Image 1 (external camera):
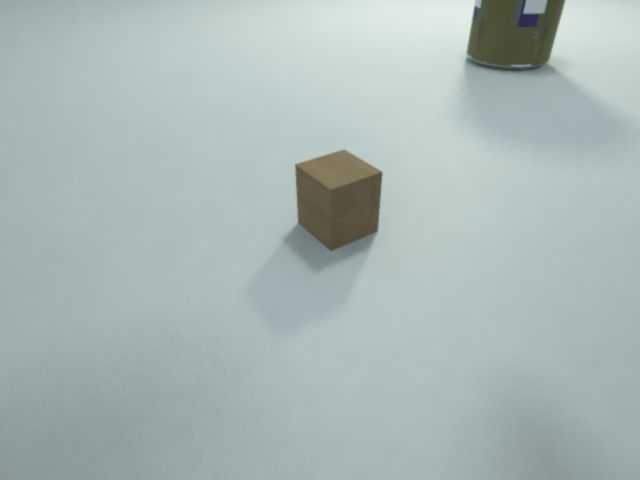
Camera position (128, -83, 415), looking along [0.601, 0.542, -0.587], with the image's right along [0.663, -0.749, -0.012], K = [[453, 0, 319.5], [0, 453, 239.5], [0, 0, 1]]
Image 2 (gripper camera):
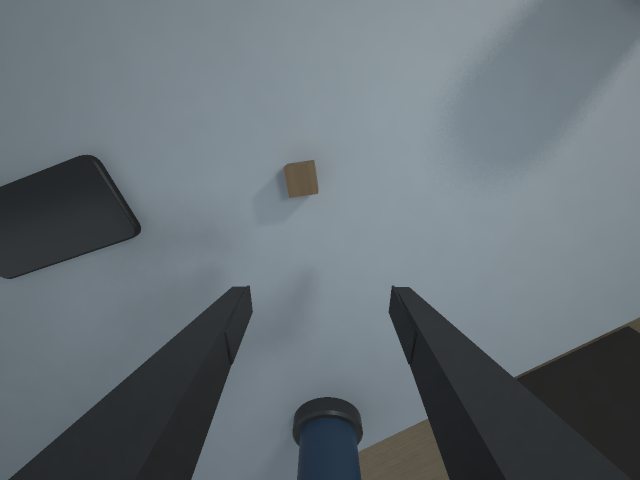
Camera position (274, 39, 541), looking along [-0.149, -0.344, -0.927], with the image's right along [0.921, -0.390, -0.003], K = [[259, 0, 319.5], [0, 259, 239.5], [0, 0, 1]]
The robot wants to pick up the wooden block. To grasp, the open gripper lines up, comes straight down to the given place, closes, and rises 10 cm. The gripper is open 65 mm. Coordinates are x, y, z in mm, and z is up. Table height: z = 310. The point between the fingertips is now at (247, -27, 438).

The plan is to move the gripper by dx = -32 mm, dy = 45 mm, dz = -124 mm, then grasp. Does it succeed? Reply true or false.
false
